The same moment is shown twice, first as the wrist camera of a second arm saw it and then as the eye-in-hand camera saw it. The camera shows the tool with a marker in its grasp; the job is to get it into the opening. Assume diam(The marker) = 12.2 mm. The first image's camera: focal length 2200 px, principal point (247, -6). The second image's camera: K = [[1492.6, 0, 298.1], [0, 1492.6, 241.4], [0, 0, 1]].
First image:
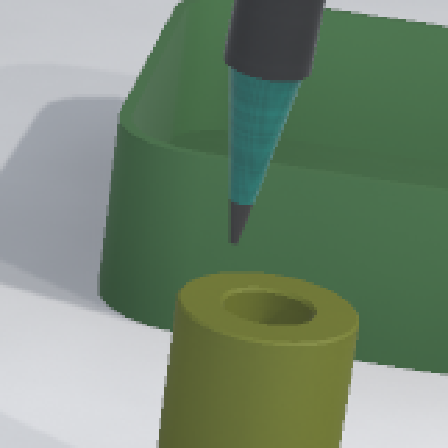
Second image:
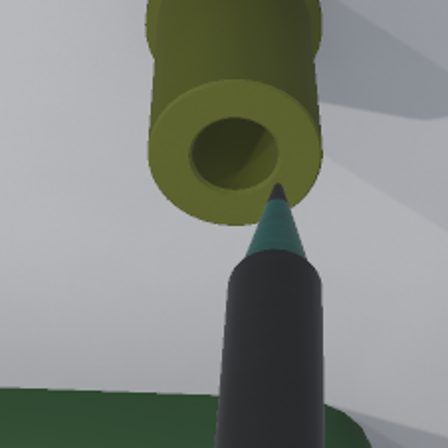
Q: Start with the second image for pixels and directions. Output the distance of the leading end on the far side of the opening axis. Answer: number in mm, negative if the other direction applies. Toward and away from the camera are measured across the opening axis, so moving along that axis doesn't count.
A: -0.6

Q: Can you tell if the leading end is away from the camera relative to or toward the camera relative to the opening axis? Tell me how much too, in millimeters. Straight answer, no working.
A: Toward, 0.6 mm

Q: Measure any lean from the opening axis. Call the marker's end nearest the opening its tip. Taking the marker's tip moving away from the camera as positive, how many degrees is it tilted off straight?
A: 6°

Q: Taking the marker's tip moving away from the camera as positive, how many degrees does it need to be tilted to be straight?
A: -6°
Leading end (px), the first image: (233, 242)
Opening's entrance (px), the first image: (268, 305)
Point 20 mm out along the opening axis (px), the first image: (287, 173)
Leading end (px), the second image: (278, 186)
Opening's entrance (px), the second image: (235, 156)
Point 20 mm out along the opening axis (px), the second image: (236, 236)
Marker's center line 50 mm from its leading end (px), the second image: (271, 395)
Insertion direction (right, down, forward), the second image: [-0.04, -0.60, 0.80]
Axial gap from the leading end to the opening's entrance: 9.1 mm
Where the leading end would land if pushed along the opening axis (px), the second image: (276, 151)
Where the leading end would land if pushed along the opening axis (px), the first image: (225, 302)

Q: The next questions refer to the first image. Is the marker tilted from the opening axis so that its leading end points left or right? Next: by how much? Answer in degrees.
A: Left, 3°

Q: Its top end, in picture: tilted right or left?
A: right
